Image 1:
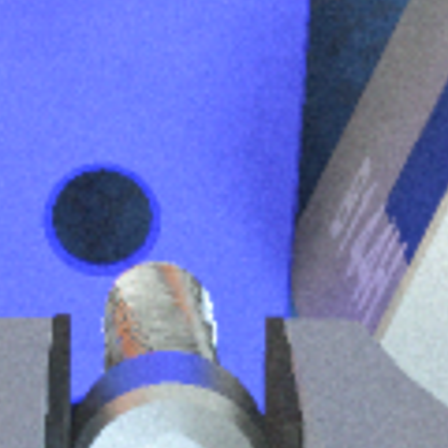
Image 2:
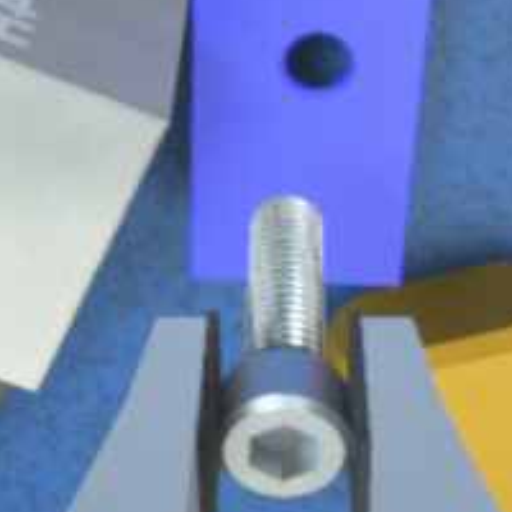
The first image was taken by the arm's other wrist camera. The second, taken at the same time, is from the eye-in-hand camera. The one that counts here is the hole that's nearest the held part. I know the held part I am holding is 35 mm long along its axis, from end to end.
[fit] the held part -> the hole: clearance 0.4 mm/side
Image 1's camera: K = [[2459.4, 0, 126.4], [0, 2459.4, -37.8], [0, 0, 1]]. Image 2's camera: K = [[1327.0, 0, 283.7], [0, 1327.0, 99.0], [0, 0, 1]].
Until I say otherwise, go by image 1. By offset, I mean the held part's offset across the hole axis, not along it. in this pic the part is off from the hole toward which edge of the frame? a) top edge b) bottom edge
a
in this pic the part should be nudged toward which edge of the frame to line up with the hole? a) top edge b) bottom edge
b
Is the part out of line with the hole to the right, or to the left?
right
